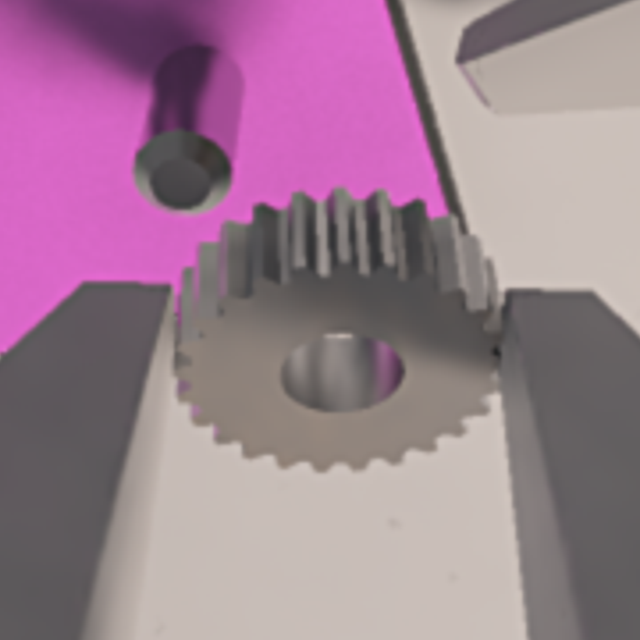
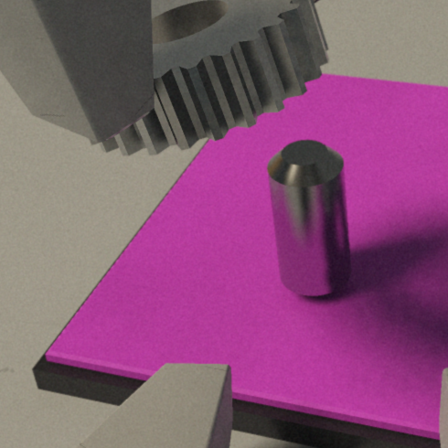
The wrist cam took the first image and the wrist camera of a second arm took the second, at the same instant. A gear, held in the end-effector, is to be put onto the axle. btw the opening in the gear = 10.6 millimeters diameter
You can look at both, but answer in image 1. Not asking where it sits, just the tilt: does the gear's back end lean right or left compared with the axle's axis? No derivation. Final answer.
Right
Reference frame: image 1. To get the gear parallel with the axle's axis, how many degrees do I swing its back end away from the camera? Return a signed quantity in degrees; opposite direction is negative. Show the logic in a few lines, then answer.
If it were straight, the gear would be seen about 37° from end-on
It's seen about 50° from end-on
Its back end leans 50 - 37 = 13° away from the camera, so its leading end points towards the camera
Answer: -13
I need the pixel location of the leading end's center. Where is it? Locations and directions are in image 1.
(337, 299)
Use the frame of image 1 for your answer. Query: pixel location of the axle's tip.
(180, 184)
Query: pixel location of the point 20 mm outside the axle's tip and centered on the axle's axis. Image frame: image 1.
(155, 310)
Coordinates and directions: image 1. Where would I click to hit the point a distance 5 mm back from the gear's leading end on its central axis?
(340, 344)
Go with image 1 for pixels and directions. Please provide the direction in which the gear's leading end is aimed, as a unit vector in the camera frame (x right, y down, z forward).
[-0.05, -0.62, 0.78]
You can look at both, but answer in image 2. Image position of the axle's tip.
(304, 152)
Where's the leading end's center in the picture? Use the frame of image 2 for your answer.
(206, 87)
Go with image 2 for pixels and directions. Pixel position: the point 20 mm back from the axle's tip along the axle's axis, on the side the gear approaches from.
(291, 13)
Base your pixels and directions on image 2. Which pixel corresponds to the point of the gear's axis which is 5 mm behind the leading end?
(191, 47)
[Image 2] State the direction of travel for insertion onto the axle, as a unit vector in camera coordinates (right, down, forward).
[0.06, 0.83, 0.55]
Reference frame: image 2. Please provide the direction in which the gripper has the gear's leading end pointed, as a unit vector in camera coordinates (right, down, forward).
[0.27, 0.84, 0.47]
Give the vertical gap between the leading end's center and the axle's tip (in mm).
17.7 mm
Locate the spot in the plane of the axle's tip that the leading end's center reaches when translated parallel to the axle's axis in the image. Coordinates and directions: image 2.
(225, 214)
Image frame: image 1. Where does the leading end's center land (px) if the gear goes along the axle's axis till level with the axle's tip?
(340, 189)
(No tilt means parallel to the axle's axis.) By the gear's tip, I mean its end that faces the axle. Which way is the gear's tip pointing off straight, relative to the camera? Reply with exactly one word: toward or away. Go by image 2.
toward
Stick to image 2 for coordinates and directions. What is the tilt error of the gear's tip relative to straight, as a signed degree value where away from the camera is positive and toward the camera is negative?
-6°
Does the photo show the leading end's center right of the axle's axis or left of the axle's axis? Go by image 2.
Left
